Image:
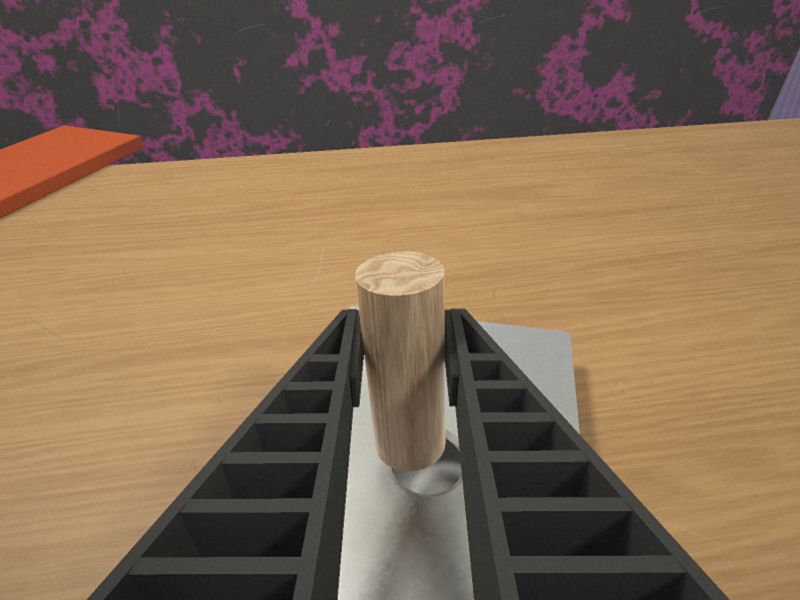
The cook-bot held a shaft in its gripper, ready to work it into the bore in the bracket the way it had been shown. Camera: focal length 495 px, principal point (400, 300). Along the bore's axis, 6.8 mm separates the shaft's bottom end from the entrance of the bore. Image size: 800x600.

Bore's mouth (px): (427, 458)
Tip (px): (410, 442)
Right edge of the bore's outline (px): (463, 459)
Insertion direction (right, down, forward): [0.01, 0.79, 0.61]
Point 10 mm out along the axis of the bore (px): (428, 431)
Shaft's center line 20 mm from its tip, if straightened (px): (410, 379)
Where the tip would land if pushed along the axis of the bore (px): (409, 460)
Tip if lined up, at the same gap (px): (427, 440)
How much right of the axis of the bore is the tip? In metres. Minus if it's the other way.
-0.0039
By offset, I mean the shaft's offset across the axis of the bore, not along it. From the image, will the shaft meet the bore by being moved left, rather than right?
No
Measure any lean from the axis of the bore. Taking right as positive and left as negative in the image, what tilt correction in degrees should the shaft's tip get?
-3°
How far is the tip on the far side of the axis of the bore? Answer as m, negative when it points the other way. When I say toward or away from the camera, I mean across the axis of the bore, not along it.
-0.0006
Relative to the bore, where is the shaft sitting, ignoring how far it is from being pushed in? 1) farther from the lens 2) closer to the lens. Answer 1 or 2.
2
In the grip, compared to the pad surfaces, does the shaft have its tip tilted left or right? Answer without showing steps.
Right
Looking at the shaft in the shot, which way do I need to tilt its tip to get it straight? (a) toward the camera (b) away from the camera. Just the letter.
b
